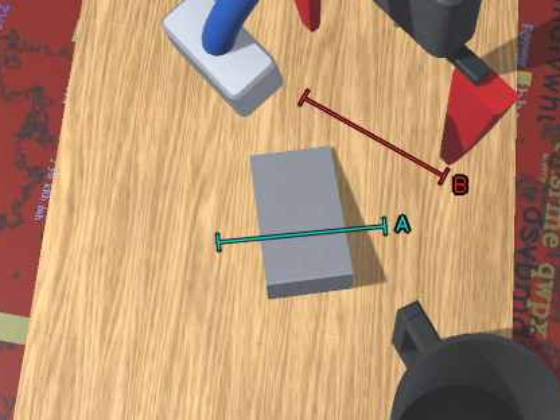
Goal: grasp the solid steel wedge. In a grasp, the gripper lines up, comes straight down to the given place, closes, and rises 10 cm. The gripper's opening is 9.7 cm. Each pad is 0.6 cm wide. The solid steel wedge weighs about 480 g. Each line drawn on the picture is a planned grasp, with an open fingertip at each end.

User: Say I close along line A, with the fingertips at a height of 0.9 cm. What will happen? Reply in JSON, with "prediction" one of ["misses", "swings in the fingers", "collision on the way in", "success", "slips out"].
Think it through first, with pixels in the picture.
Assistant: Open fingertips: [218, 242] and [384, 226]
Way in: clear.
The fingers overlap it by 0.9 cm from their tips.
Width at the pads: 4.8 cm
Once gripped, the pads press on it head-on.
Weight: about 480 g
Center of mass: [302, 235], 0.1 cm horizontally from the middle of where it's gripped
The pads can hold that.
Answer: {"prediction": "success"}
